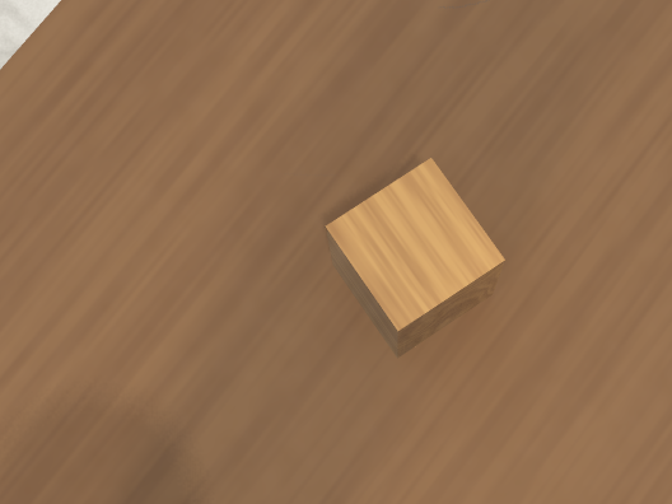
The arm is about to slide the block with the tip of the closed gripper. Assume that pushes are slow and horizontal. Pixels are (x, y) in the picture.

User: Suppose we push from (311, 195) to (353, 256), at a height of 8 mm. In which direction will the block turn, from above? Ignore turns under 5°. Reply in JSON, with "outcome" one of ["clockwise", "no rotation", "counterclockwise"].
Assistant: {"outcome": "counterclockwise"}
